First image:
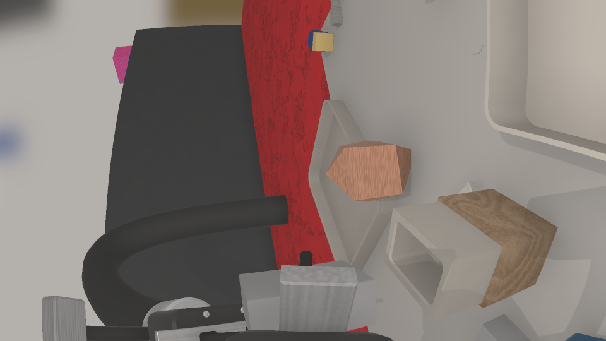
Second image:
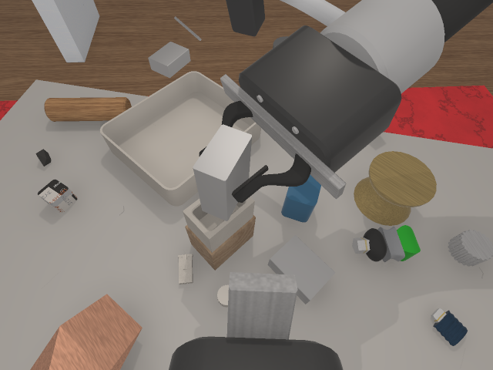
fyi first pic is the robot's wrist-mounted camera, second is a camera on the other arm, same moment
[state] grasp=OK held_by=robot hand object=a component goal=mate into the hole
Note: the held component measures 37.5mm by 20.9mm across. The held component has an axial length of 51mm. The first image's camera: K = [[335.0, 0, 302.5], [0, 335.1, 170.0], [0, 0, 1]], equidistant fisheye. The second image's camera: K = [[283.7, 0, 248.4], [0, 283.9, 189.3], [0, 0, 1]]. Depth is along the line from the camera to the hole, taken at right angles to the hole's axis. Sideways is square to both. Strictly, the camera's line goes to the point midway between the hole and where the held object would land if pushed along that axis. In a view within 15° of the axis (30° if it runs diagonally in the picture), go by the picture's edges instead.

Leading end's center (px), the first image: (357, 289)
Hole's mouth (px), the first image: (412, 262)
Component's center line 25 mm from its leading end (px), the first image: (305, 299)
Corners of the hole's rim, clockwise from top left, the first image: (396, 221), (442, 265), (430, 307), (389, 259)
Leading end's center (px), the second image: (226, 195)
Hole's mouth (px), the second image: (219, 205)
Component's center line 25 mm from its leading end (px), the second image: (225, 176)
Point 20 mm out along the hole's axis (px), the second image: (218, 193)
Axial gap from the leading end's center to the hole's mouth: 28.6 mm
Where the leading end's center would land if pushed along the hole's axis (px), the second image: (226, 212)
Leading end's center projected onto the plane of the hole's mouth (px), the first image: (409, 277)
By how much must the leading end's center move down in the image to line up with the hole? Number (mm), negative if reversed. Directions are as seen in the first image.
-7.0
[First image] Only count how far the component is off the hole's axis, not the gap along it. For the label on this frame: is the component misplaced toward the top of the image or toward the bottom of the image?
Bottom
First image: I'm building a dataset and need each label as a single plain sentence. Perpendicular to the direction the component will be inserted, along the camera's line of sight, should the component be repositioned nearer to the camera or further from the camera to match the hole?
It should be repositioned nearer to the camera.
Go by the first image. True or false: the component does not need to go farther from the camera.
True
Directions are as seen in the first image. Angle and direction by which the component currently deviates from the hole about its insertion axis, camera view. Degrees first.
22° counterclockwise
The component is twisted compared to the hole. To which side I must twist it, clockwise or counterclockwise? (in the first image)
Clockwise
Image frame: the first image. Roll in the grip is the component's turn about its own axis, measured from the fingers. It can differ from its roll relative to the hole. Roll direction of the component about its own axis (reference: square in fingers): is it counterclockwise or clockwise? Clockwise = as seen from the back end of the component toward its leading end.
Counterclockwise
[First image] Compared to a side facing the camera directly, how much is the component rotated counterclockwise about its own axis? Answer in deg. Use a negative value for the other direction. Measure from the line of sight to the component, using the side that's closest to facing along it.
-22
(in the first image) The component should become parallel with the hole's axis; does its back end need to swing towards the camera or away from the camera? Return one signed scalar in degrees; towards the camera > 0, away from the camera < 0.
0
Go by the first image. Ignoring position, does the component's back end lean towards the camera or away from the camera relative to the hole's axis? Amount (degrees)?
0 degrees
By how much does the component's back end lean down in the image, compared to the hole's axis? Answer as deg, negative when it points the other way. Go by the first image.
0
